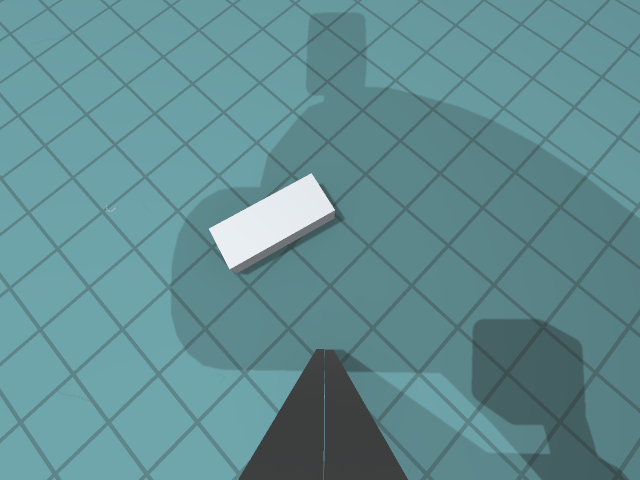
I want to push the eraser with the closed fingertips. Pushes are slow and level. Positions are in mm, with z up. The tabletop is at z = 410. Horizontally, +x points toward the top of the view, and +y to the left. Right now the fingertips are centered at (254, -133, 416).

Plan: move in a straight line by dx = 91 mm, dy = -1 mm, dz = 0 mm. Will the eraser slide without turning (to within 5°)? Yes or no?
No

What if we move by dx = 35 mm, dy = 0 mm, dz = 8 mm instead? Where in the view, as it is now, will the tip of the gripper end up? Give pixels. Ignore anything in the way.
(324, 273)
